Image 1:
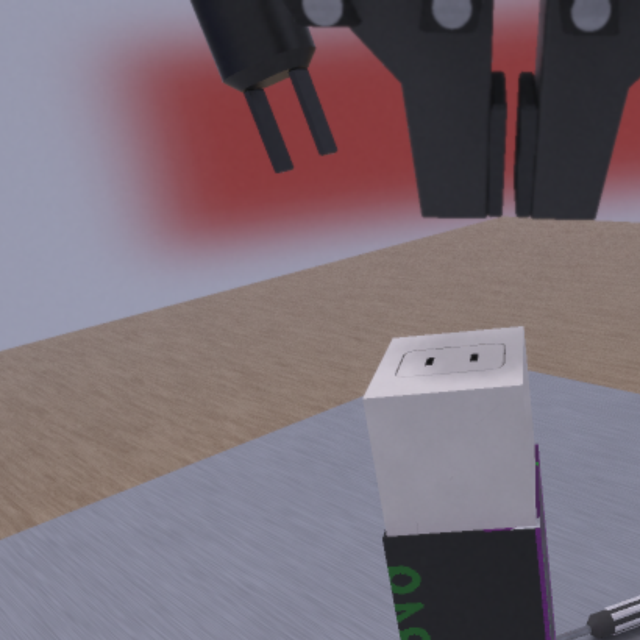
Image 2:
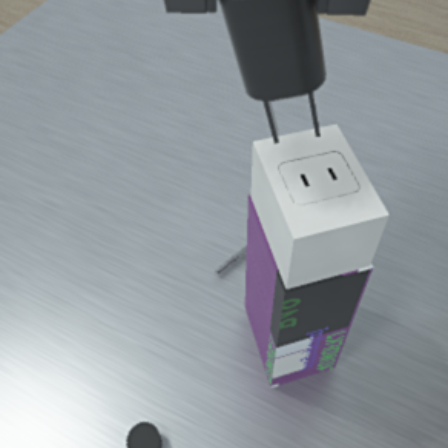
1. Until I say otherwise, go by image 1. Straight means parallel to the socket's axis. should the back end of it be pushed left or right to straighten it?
right

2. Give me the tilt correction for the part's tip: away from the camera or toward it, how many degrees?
Away from the camera, 7°

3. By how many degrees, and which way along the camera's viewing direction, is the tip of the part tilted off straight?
7° toward the camera

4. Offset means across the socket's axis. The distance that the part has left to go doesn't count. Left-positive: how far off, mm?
28.6 mm

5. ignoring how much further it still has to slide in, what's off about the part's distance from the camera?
it's too close

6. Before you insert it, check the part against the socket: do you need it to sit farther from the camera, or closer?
Farther

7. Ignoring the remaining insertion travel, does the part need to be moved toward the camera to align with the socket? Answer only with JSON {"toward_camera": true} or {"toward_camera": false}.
{"toward_camera": false}
